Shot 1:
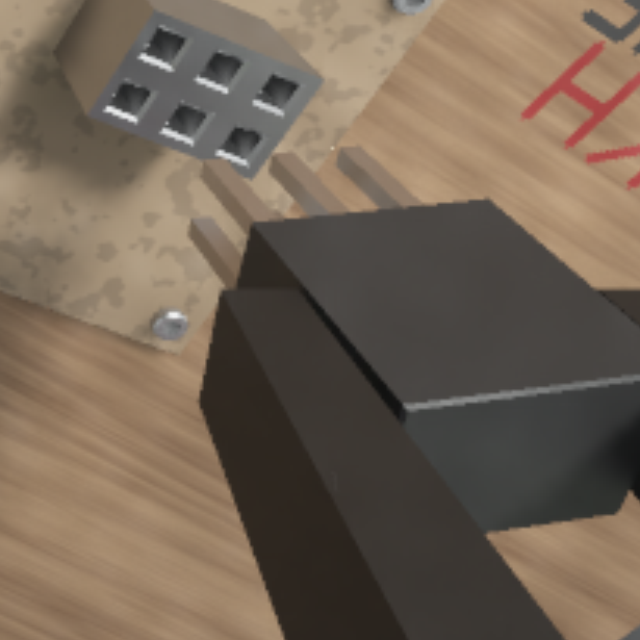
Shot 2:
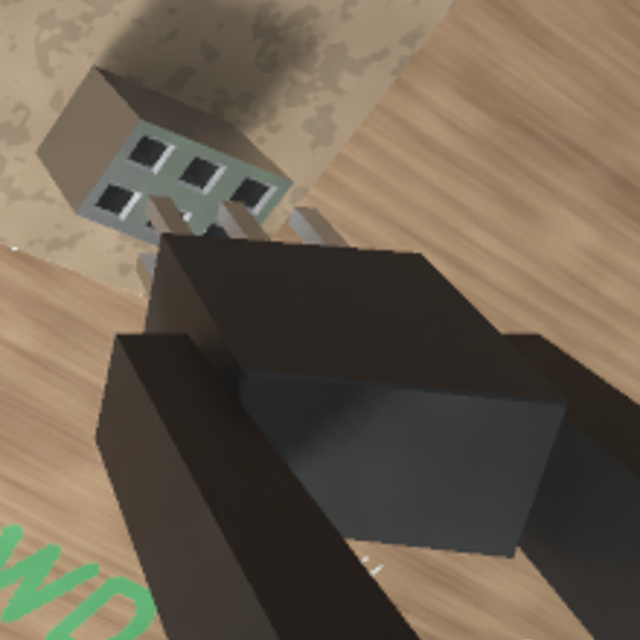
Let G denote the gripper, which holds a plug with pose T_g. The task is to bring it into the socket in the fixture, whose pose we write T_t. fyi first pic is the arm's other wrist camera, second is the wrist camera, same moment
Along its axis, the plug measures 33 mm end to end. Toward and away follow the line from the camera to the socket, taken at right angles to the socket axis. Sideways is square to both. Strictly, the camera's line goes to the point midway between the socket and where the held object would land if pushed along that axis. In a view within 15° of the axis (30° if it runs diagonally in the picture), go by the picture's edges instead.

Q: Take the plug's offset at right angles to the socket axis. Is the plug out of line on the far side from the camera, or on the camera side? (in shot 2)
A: On the camera side, 4.3 mm.
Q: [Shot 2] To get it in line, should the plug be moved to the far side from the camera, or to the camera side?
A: To the far side from the camera, 4.3 mm.
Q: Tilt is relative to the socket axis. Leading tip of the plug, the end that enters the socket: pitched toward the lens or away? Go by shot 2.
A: Away
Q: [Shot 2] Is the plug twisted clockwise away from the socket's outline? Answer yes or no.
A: No
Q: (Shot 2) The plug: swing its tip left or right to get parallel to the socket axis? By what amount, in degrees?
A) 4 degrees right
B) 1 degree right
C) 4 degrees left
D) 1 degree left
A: C
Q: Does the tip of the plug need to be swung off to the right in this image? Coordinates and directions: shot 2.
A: No.
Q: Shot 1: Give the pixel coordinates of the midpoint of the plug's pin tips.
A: (273, 190)
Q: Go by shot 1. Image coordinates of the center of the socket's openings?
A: (205, 97)
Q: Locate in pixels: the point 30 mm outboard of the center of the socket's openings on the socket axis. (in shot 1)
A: (339, 275)
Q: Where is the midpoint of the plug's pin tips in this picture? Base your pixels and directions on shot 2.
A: (223, 239)
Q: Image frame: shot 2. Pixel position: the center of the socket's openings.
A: (184, 198)
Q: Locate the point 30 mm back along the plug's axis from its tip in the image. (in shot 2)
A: (362, 440)
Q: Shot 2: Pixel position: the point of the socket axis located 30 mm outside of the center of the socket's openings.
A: (330, 372)
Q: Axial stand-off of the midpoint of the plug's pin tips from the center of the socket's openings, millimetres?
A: 13.1 mm
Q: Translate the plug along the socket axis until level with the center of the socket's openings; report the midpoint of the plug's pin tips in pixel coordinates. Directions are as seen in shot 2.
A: (169, 176)
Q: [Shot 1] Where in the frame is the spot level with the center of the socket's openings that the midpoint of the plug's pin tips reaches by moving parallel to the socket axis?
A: (221, 122)
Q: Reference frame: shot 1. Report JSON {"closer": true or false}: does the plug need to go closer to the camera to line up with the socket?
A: {"closer": true}
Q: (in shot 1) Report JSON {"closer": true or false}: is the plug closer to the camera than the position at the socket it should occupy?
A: {"closer": false}
